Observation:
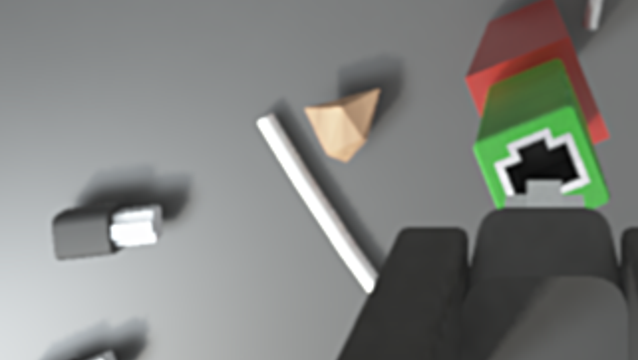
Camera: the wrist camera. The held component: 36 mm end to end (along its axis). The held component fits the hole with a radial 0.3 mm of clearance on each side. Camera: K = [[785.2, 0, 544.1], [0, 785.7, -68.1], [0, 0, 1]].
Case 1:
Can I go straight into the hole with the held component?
No. Roll the held component 22 deg counterclockwise, as seen from its tail end. Then push it straight in.
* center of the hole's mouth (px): [542, 172]
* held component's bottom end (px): [544, 216]
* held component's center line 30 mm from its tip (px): [544, 312]
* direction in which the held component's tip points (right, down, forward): [0.00, 0.00, 1.00]
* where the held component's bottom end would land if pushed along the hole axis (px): [541, 173]
